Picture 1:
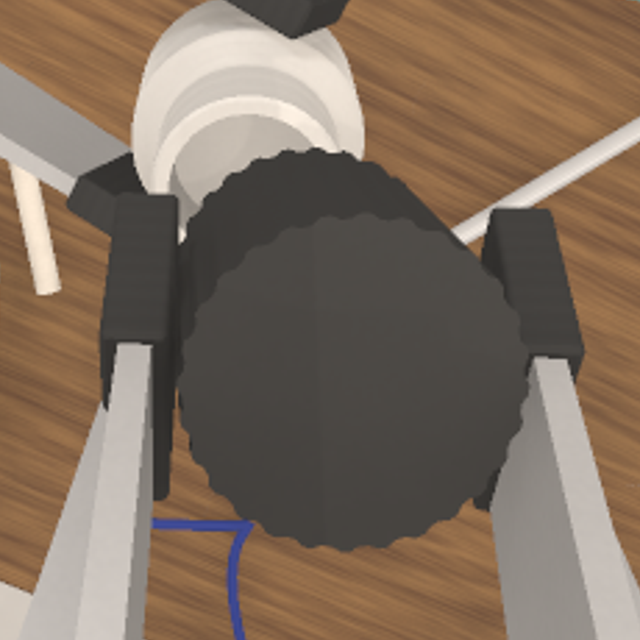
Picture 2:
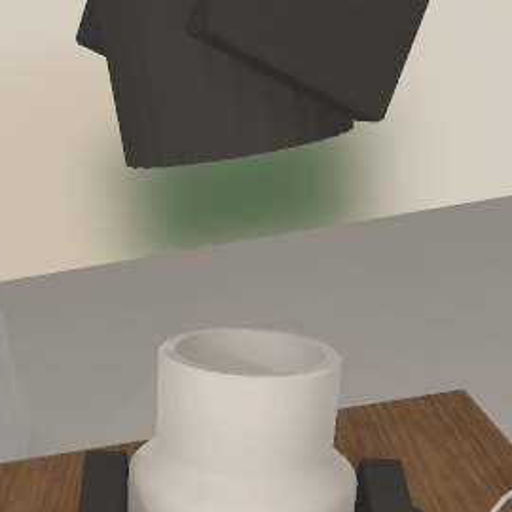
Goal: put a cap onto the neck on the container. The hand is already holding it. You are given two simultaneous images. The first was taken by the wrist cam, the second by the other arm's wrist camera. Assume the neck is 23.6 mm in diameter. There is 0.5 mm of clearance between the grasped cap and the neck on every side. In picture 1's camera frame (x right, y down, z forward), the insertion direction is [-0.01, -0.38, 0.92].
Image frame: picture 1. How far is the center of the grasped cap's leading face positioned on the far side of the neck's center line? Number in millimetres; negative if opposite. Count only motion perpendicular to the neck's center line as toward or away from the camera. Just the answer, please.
1
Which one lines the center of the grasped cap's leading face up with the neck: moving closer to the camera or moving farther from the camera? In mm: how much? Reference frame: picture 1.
closer, 1 mm
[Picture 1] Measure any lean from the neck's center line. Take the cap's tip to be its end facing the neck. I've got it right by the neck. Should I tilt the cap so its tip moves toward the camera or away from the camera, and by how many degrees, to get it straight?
Tip toward the camera, 11°
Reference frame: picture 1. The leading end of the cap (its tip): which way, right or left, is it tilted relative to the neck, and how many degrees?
Left, 5°
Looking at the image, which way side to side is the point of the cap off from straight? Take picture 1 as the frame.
Left
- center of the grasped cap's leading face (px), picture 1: (309,282)
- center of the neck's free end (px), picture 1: (248,190)
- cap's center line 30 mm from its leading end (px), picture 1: (352,381)
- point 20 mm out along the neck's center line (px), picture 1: (249,261)
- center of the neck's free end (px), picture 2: (250,350)
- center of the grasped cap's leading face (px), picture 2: (238,145)
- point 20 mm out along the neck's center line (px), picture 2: (260,189)
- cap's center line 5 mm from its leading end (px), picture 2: (232,102)
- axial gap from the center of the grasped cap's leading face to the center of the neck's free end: 25 mm
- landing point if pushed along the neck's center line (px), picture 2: (228,338)
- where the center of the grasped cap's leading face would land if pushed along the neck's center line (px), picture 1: (299,191)
